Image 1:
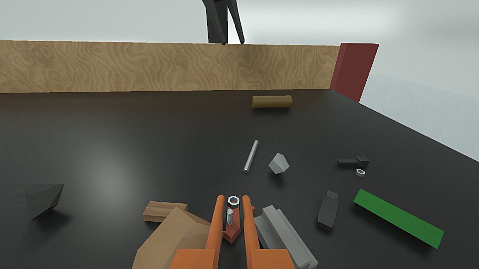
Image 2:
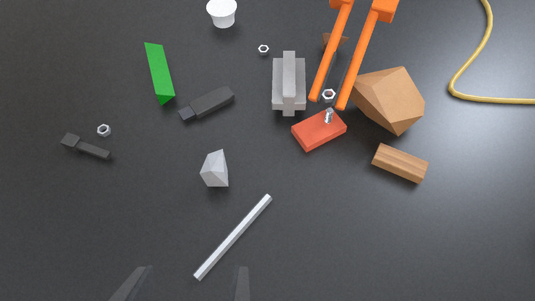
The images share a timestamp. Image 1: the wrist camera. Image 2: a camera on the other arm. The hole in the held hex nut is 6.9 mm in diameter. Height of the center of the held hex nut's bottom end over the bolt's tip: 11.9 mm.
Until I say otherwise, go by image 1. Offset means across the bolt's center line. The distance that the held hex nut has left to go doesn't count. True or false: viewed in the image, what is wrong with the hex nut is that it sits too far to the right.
True
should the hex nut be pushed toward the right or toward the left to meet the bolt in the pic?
toward the left
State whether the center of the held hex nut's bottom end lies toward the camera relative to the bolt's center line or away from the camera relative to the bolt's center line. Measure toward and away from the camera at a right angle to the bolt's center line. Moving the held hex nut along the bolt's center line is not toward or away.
toward
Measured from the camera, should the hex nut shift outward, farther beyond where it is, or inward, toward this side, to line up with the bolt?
Outward
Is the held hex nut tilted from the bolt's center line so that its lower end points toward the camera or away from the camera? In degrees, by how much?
Can't tell exactly from this view: somewhere between 24 degrees toward and 6 degrees away. A closer look or another angle would help.
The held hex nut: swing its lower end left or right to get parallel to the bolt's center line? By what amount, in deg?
Hard to tell from this view: probably between 1 degree left and 30 degrees right. I'd look again from closer, or from another side.
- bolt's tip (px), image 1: (229, 211)
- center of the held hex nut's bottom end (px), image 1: (233, 204)
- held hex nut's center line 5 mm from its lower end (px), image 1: (233, 200)
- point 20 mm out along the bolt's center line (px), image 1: (229, 196)
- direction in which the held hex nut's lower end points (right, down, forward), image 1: [-0.12, 0.89, 0.44]
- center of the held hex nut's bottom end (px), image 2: (328, 98)
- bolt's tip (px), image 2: (329, 110)
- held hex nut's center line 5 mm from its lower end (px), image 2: (328, 94)
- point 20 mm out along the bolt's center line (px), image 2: (332, 94)
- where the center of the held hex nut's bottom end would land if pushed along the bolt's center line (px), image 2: (326, 107)
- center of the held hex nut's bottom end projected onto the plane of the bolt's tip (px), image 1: (232, 213)
